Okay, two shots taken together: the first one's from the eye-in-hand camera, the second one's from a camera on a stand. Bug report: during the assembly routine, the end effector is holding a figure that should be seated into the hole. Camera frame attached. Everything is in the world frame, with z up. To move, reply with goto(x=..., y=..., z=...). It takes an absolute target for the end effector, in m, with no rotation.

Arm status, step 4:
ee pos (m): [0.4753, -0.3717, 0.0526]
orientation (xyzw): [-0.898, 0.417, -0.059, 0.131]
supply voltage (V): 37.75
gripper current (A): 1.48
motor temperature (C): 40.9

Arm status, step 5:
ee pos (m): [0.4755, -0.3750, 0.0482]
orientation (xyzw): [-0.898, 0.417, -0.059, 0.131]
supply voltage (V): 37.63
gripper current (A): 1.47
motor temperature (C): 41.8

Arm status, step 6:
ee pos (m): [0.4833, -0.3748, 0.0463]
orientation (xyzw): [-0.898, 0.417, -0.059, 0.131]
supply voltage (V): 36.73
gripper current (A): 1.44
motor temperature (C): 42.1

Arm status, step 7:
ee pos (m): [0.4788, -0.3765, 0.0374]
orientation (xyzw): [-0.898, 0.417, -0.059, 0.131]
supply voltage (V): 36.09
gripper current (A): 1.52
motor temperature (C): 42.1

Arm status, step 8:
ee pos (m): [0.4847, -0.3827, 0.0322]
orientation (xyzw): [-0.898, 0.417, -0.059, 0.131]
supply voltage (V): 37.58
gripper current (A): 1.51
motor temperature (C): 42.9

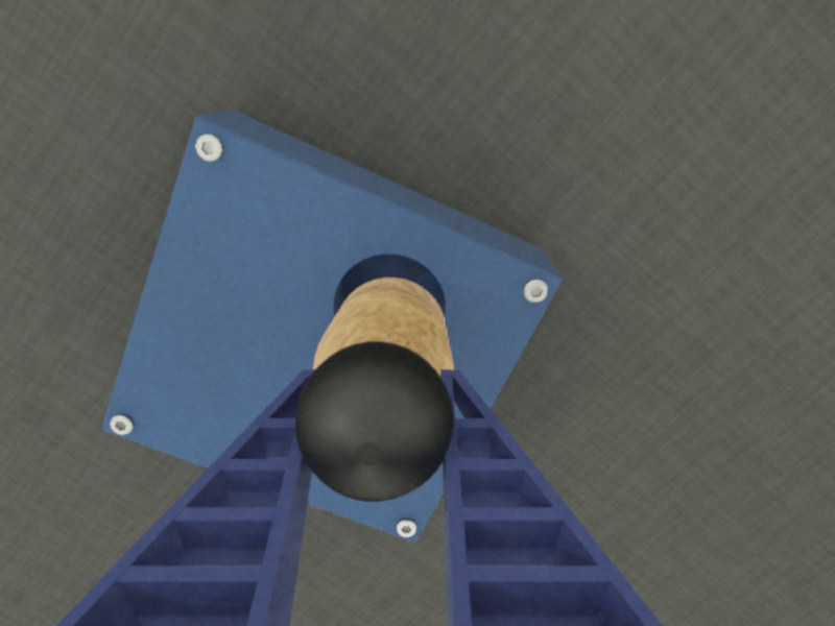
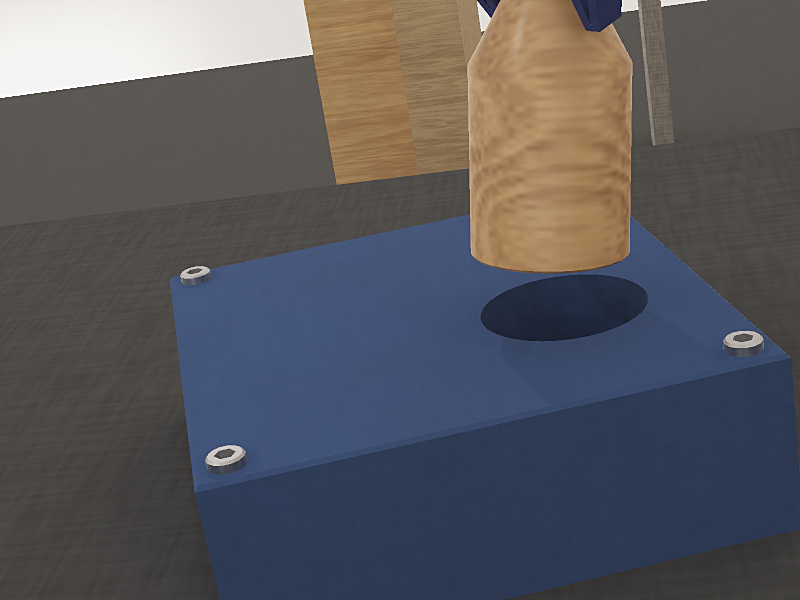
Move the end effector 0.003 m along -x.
goto(x=0.4817, y=-0.3827, z=0.0322)
